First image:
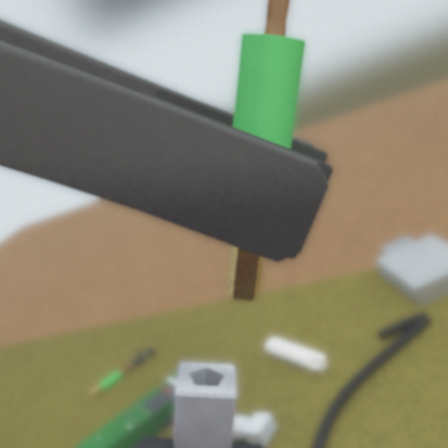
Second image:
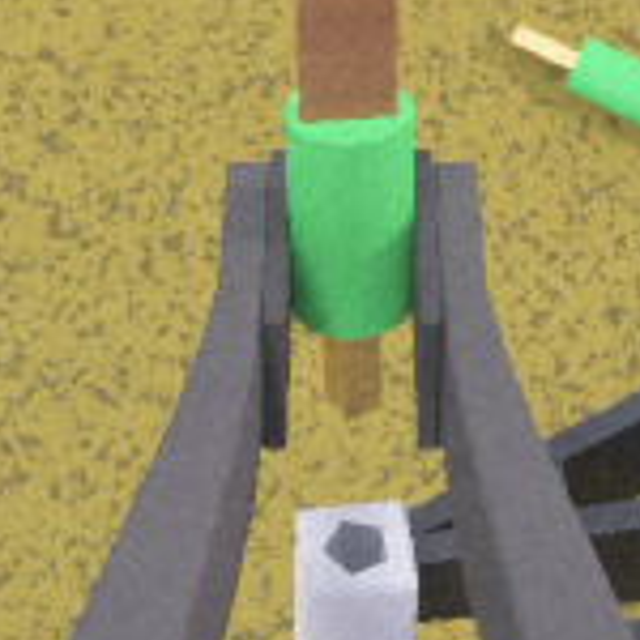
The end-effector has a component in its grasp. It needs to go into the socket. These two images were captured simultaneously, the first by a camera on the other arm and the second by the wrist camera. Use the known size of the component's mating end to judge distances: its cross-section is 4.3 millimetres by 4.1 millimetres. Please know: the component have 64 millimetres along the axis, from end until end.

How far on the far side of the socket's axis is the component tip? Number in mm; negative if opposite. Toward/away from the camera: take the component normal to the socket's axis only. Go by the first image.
0.1
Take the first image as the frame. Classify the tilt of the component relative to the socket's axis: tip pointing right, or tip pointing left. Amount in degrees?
Left, 1 degree
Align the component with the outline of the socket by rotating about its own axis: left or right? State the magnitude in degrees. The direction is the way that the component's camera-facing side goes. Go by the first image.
Right, 2 degrees
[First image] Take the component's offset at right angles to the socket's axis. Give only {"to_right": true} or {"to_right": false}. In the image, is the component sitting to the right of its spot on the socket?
{"to_right": true}
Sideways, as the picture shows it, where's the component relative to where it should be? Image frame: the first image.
Too far right
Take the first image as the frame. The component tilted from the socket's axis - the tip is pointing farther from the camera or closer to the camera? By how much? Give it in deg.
Closer, 2 degrees
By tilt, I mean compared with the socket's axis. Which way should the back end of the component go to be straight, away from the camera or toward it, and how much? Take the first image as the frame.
Toward the camera, 2 degrees.
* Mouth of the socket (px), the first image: [206, 377]
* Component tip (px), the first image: [242, 295]
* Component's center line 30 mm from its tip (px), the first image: [274, 28]
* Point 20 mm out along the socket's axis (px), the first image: [216, 238]
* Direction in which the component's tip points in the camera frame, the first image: [-0.10, 0.89, 0.44]
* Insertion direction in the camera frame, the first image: [-0.08, 0.88, 0.47]
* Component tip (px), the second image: [355, 397]
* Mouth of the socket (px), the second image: [356, 546]
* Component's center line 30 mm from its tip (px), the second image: [348, 99]
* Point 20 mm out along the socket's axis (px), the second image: [364, 373]
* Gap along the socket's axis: 12.7 mm
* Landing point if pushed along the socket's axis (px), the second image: [351, 504]
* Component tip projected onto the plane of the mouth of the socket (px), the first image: [234, 379]
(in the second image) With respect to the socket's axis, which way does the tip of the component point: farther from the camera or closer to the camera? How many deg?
Closer, 1 degree
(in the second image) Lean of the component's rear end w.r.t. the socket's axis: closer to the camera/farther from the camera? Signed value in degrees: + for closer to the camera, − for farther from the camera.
-1
